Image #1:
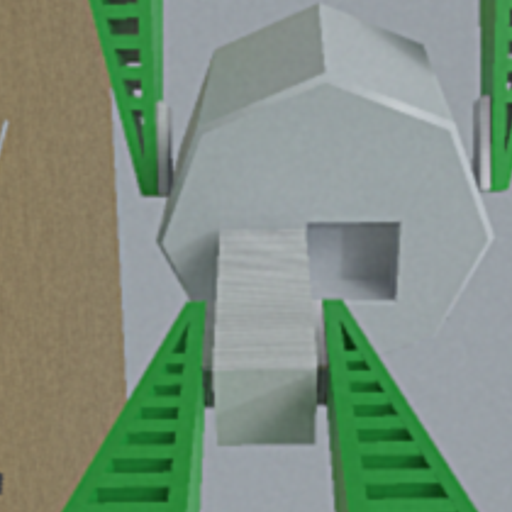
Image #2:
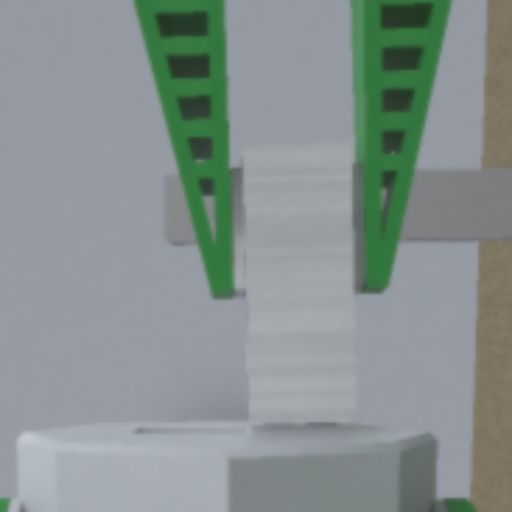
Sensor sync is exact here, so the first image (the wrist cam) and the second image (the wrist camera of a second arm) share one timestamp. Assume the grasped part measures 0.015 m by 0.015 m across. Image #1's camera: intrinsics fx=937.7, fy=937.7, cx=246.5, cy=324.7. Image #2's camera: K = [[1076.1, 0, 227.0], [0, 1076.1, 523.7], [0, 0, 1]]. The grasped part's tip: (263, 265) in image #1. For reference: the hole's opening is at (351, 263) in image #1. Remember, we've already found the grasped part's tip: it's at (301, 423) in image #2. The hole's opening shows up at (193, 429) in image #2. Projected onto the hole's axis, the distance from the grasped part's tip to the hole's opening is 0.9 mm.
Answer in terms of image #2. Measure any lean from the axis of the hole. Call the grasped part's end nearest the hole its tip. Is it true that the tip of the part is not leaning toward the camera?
No
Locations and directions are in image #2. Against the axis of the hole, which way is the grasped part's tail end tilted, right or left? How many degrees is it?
left, 2°
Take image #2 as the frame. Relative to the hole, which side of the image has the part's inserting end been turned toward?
Right
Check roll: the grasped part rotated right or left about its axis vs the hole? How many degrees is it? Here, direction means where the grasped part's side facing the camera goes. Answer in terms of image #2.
left, 1°
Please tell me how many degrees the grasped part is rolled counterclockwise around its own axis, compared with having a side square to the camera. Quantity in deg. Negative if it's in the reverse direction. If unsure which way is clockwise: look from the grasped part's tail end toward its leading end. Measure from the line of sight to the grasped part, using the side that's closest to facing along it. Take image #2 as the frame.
3
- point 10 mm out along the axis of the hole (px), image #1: (354, 292)
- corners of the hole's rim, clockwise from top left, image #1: (306, 223), (399, 222), (394, 301), (306, 302)
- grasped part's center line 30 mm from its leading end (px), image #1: (265, 372)
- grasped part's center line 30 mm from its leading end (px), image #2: (295, 217)
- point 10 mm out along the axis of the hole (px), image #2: (192, 361)
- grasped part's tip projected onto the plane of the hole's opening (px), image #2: (301, 429)
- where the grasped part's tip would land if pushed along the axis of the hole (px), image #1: (263, 263)
